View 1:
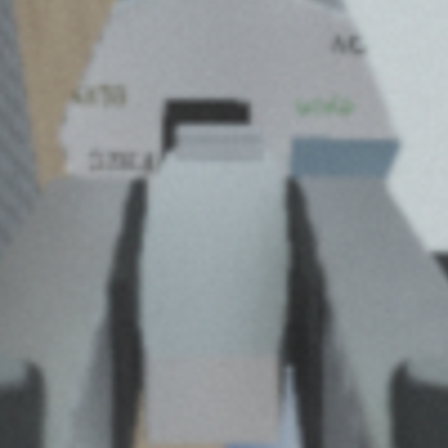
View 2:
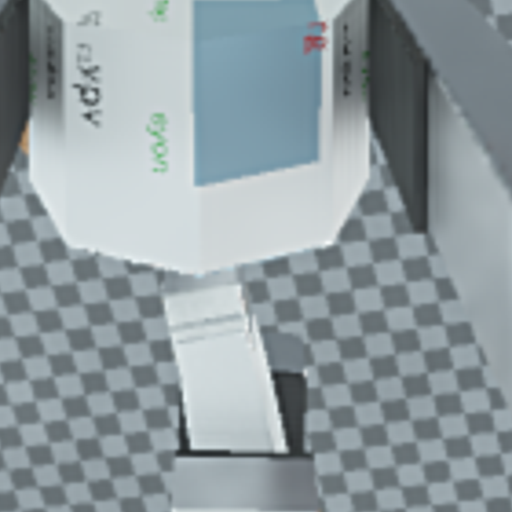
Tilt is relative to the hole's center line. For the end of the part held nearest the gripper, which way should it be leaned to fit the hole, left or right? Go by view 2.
left

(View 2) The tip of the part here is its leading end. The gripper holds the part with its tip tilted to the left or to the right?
The tip is tilted to the left.

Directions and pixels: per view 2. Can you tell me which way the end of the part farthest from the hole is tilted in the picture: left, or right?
Right

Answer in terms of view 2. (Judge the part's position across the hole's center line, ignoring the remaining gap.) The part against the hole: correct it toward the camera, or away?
away
